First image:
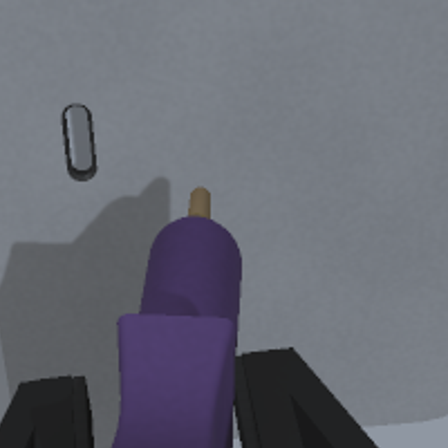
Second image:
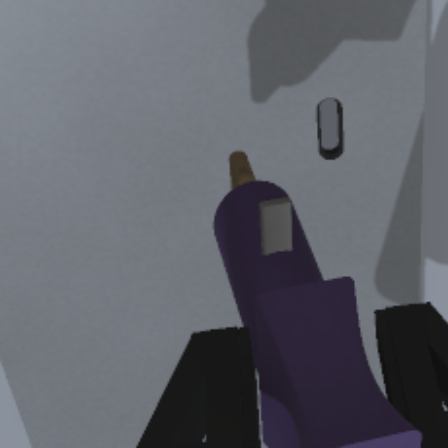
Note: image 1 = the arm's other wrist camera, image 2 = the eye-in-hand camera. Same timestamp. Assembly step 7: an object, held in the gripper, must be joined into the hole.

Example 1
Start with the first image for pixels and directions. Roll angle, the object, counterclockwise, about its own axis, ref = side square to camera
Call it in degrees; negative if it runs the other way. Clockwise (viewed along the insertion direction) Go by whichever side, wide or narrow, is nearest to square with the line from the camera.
6
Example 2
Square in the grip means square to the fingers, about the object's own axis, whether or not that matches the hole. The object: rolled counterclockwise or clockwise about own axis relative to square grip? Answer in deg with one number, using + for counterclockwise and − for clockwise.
-5
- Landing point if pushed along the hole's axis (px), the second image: (233, 117)
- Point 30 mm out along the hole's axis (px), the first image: (83, 320)
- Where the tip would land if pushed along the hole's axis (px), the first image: (190, 161)
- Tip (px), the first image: (200, 220)
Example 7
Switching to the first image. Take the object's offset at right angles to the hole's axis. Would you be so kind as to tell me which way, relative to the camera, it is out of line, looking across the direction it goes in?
Away from the camera
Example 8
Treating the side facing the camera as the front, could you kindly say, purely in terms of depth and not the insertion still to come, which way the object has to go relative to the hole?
Toward the front
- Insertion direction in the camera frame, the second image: [-0.12, -0.66, 0.74]
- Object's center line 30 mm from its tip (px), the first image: (175, 432)
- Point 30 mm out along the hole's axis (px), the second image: (367, 307)
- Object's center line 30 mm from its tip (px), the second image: (311, 379)
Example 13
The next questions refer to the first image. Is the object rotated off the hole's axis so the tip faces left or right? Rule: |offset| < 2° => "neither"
Right
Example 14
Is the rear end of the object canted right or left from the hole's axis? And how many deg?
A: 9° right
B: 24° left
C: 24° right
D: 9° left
D
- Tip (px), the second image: (238, 178)
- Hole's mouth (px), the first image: (79, 143)
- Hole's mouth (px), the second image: (330, 129)
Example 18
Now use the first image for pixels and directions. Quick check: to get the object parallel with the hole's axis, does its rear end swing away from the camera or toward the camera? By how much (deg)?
0°
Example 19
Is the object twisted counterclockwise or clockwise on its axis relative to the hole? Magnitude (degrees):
Clockwise, 2°
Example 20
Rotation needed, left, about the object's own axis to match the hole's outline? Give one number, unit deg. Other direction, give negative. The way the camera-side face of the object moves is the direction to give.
2
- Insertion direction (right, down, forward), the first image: [-0.08, -0.58, 0.81]
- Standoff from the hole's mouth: 11.4 mm
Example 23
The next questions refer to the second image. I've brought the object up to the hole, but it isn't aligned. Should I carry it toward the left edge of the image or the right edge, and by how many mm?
The right edge, 11.1 mm
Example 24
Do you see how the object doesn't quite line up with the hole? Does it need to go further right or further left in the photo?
It needs to go further right.
